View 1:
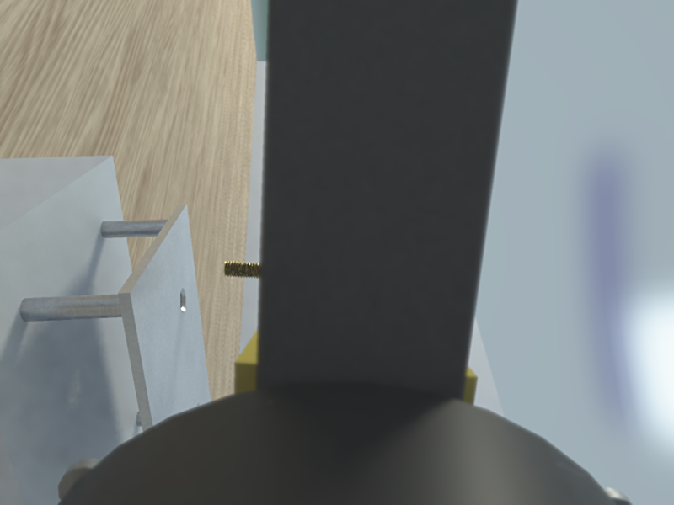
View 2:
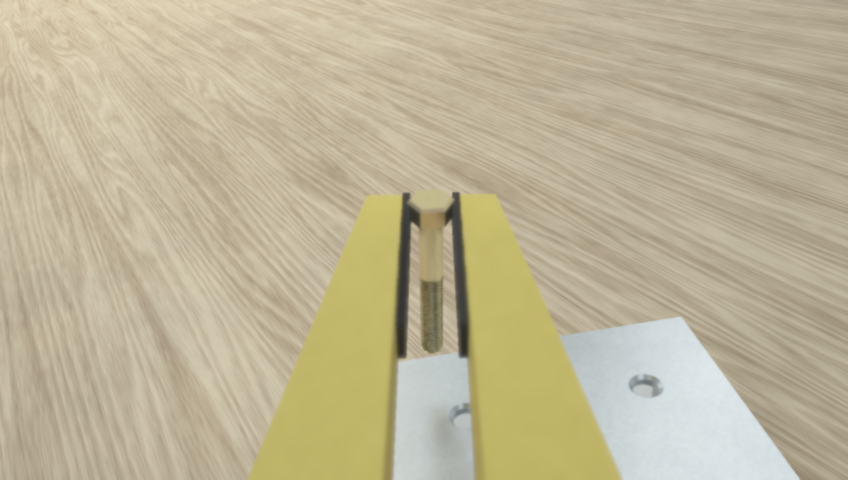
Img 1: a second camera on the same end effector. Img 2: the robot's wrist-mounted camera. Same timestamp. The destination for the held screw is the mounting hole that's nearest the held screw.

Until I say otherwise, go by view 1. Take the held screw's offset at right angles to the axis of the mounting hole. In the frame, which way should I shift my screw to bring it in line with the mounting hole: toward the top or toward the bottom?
bottom
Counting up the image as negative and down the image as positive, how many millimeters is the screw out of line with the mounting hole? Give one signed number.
-9 mm
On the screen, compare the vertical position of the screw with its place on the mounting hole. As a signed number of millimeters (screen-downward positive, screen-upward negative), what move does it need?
+9 mm
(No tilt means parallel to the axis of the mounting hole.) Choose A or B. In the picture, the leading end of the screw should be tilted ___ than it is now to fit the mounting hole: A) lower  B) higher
A
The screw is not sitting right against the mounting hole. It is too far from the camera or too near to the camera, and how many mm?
Too far from the camera, by 8 mm.
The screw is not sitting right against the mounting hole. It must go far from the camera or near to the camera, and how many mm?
Near to the camera, by 8 mm.
